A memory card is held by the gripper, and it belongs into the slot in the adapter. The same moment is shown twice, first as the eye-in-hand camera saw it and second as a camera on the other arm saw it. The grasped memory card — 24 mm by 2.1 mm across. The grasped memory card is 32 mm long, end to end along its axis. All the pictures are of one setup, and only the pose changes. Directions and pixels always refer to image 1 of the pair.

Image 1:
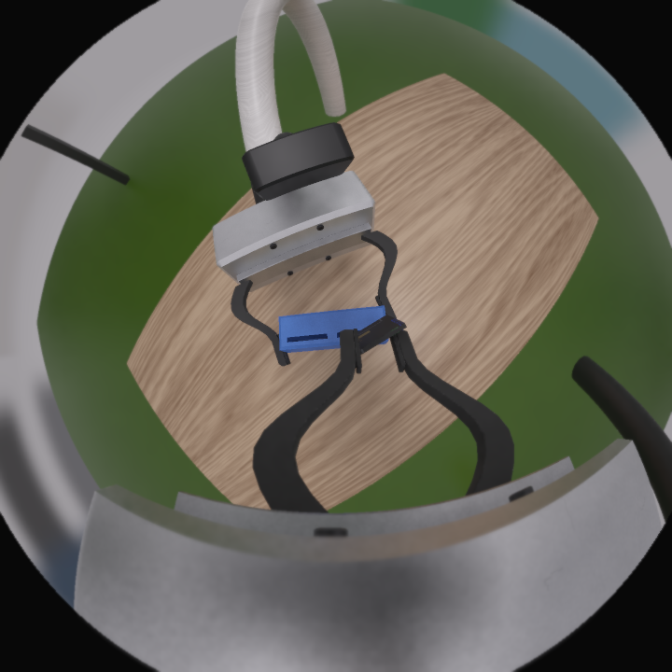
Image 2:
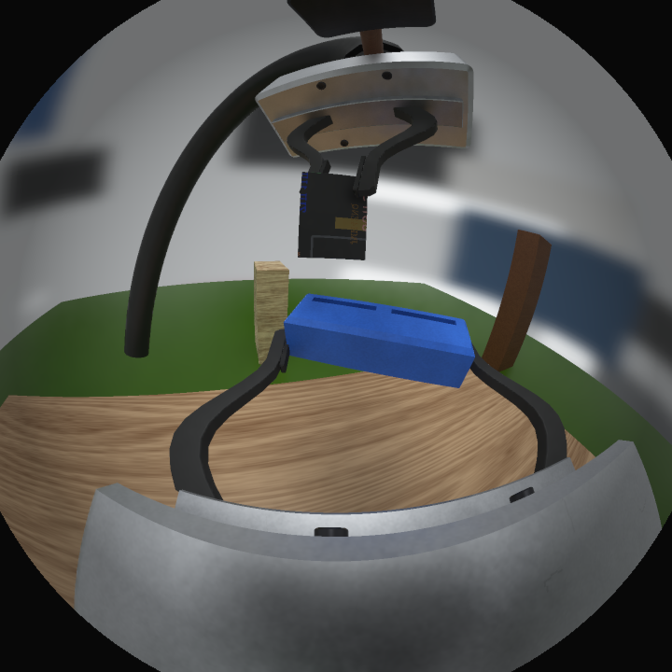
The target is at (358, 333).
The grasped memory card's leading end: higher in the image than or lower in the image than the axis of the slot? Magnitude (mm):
0.6 mm lower
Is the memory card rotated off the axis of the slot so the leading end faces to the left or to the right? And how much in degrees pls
6° left
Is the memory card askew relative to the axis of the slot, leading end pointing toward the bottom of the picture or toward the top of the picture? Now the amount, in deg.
21° up
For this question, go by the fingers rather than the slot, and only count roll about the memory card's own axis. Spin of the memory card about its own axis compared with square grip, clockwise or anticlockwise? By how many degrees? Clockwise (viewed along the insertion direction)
31° anticlockwise
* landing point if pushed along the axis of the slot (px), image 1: (366, 334)
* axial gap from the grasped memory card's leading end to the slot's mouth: 17.1 mm

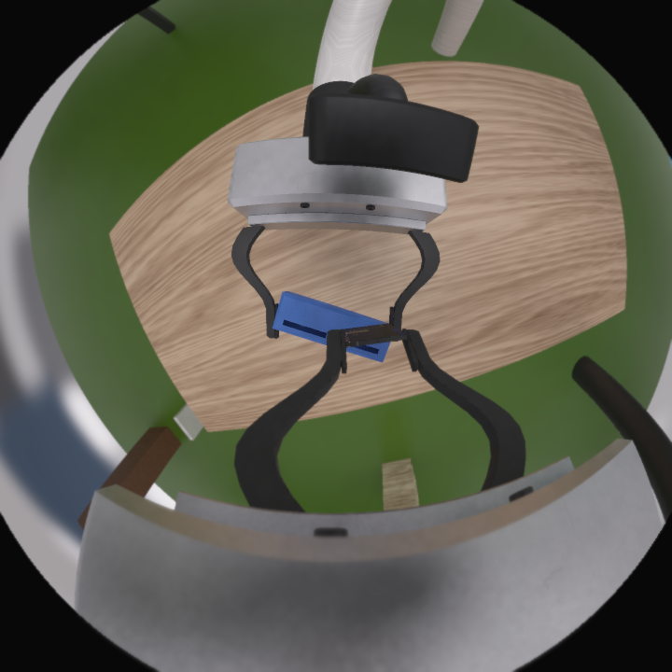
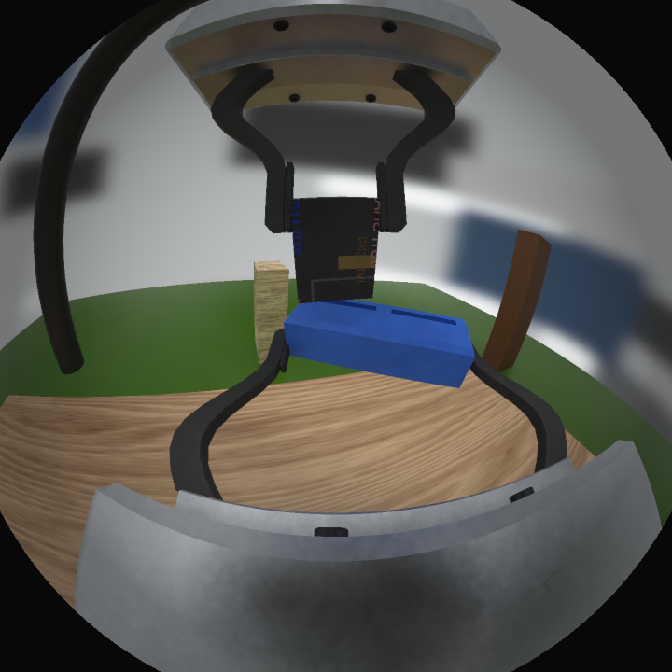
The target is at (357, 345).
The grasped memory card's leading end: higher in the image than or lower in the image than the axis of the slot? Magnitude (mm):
11.3 mm higher
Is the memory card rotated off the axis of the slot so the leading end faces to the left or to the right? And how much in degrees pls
0°
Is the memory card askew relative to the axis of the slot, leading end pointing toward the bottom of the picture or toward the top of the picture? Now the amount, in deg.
1° down
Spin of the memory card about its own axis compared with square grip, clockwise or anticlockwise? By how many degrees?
7° anticlockwise
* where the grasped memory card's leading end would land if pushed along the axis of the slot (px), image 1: (364, 325)
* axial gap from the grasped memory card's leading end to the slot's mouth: 8.0 mm

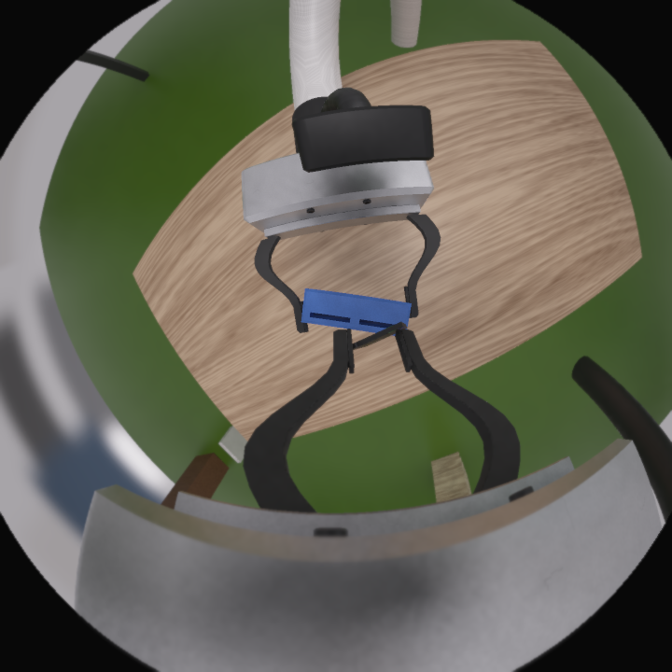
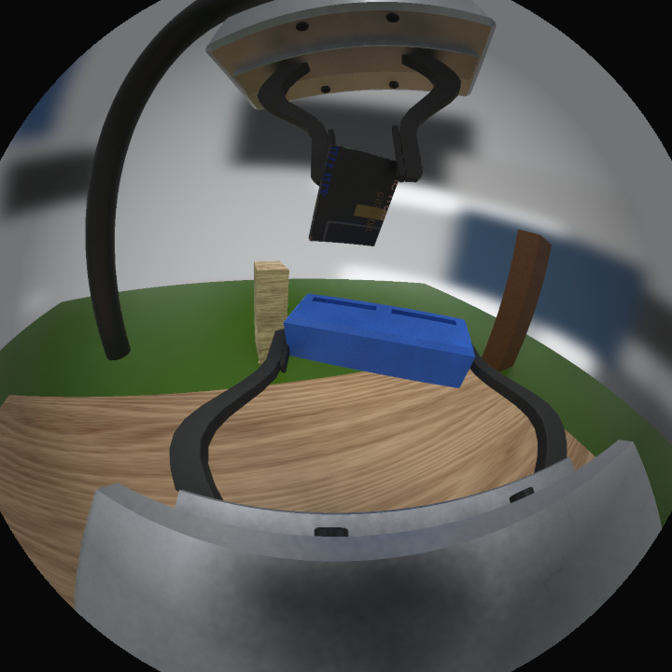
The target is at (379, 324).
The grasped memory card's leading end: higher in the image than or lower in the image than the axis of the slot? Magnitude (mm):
2.7 mm lower
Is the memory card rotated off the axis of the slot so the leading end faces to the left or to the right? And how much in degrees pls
14° right
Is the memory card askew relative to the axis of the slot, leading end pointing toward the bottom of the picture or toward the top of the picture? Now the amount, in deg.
9° down
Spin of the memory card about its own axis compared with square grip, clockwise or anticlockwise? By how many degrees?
24° anticlockwise
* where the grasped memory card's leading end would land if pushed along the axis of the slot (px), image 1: (381, 329)
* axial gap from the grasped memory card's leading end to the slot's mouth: 23.1 mm

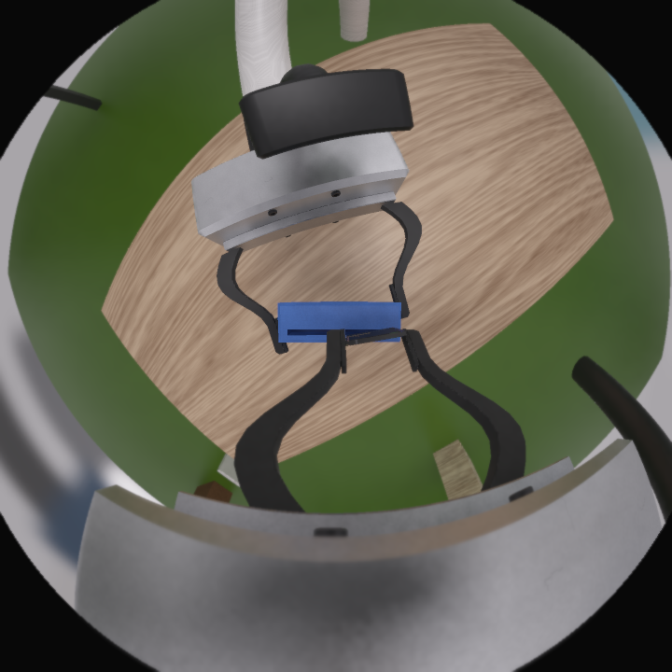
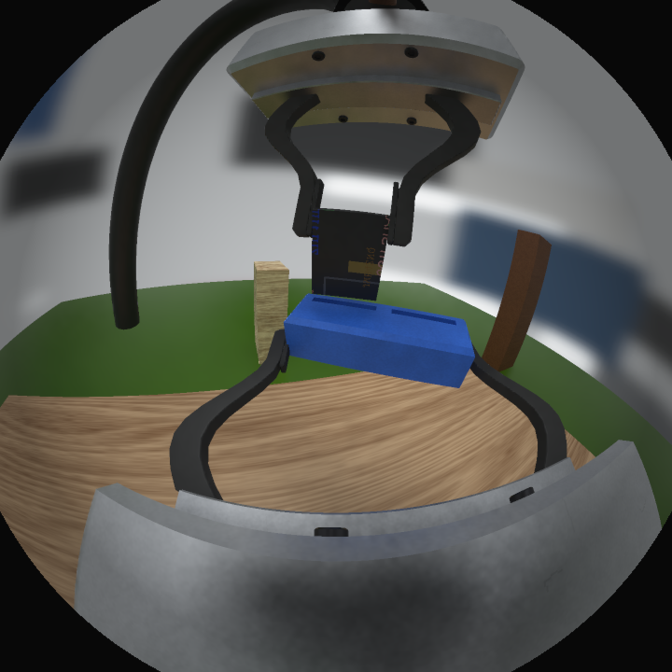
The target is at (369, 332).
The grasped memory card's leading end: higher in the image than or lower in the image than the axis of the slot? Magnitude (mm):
0.1 mm lower
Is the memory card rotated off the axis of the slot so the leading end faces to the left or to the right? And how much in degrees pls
4° right
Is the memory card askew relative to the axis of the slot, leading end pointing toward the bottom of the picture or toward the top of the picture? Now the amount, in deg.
5° down
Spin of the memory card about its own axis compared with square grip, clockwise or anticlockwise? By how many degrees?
10° anticlockwise
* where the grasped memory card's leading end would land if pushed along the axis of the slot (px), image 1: (369, 332)
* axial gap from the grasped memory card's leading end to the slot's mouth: 3.2 mm

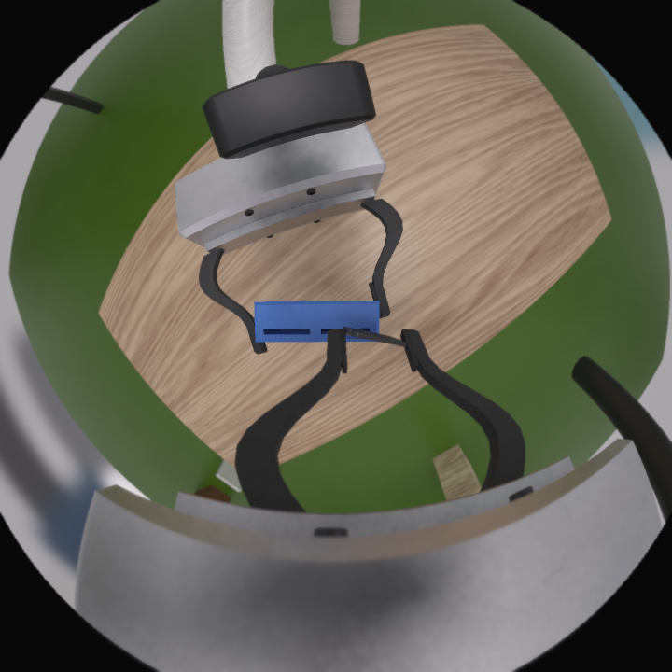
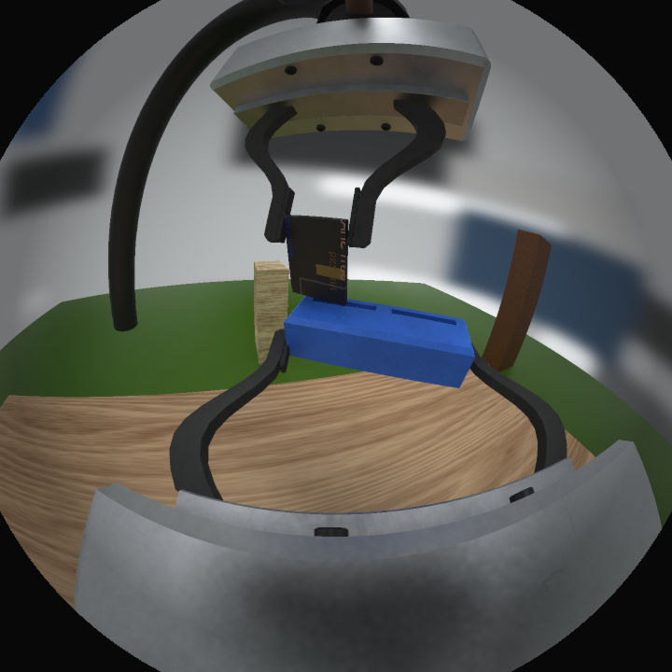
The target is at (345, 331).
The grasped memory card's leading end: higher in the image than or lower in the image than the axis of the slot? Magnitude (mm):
0.8 mm lower
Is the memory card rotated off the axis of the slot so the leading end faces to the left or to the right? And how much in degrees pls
0°
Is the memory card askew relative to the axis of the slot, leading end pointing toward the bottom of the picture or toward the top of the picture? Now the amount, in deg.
3° down
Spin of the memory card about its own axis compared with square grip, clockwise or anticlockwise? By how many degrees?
12° clockwise
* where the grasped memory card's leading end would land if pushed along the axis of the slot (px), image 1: (366, 332)
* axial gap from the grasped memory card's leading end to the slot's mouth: 0.4 mm

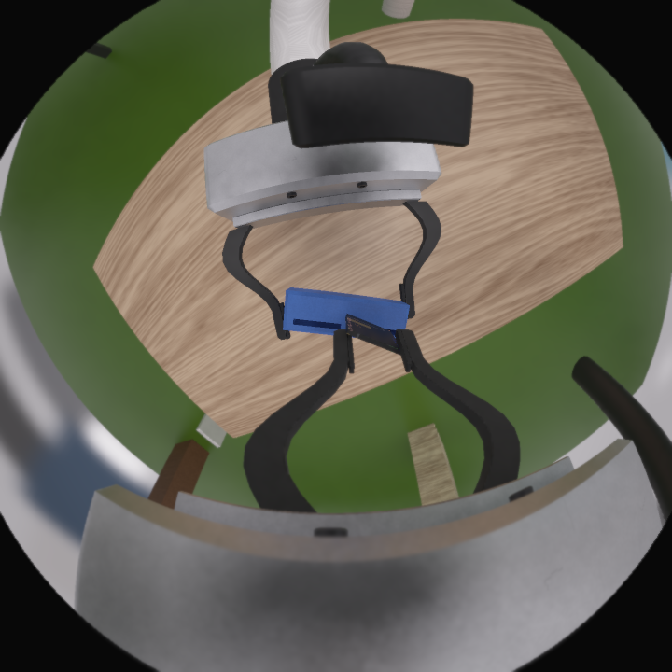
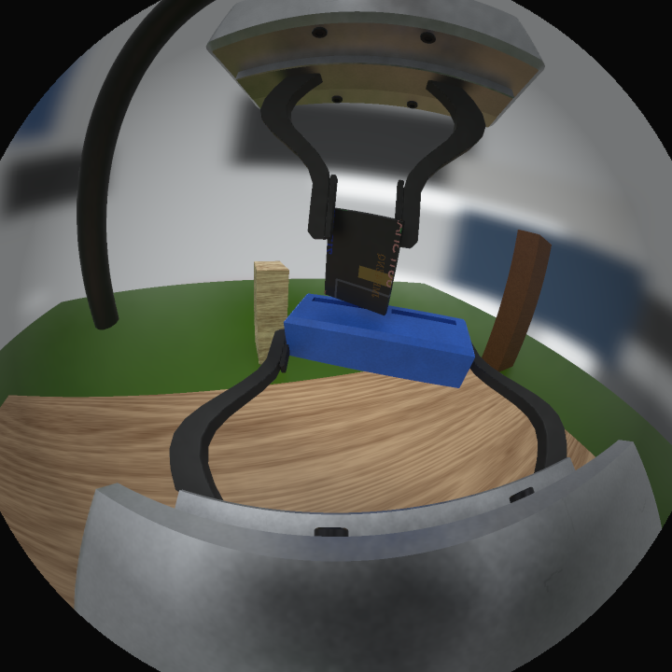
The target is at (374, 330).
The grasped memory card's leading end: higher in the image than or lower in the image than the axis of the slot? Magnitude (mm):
4.5 mm higher
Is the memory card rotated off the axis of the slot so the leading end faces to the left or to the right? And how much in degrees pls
4° right
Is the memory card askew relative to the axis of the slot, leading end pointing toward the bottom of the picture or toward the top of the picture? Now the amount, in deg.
1° down
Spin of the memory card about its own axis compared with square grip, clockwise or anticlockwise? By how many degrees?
22° clockwise
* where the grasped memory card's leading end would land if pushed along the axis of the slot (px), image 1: (366, 322)
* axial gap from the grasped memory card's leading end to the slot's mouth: 3.0 mm
